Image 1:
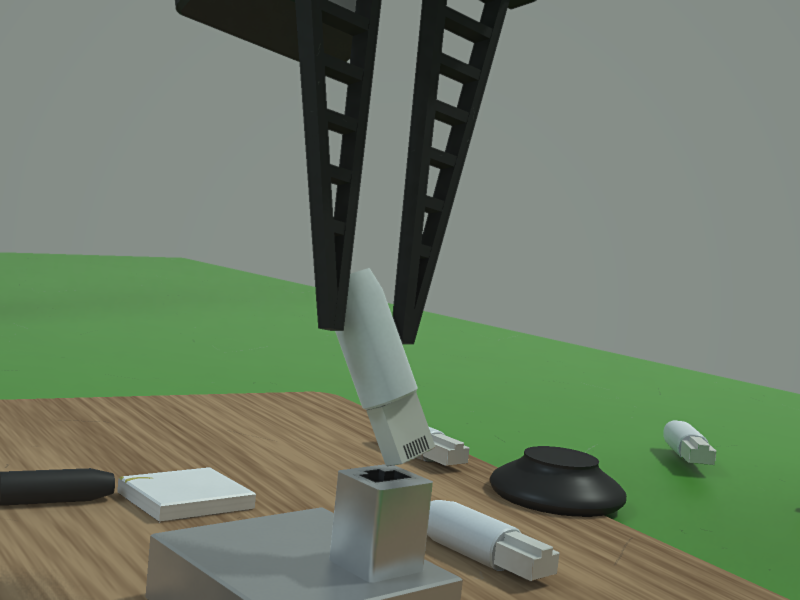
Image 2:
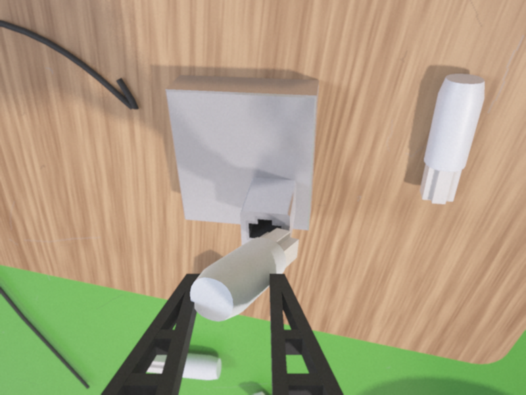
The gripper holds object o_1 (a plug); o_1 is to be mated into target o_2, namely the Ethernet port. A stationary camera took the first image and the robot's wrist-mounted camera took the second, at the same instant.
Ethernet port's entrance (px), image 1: (385, 476)
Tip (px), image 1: (411, 457)
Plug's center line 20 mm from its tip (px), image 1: (384, 381)
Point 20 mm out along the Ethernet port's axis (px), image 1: (393, 396)
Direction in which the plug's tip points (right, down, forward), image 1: [0.33, 0.94, 0.00]
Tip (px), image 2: (282, 244)
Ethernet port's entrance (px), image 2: (265, 231)
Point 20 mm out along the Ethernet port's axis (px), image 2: (255, 271)
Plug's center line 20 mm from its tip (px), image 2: (258, 262)
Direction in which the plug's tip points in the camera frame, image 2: [0.41, -0.18, 0.90]
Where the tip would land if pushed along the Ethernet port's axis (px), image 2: (283, 236)
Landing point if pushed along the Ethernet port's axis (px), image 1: (409, 474)
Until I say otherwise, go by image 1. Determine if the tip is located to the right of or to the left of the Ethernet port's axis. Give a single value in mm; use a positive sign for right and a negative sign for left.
5.8
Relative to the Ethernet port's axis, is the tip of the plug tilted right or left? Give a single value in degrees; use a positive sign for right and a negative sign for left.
26
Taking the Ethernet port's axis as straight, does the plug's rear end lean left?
Yes
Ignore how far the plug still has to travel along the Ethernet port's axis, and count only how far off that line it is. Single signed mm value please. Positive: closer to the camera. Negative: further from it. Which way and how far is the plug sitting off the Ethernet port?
-3.7
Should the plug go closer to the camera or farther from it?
Closer
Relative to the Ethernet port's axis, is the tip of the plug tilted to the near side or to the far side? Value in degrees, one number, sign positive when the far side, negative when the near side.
-6
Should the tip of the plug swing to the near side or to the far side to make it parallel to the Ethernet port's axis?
Far side
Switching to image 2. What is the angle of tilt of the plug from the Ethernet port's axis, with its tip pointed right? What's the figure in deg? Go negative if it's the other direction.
18
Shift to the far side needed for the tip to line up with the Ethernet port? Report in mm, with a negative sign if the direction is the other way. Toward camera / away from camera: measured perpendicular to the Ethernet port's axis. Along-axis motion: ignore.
0.0
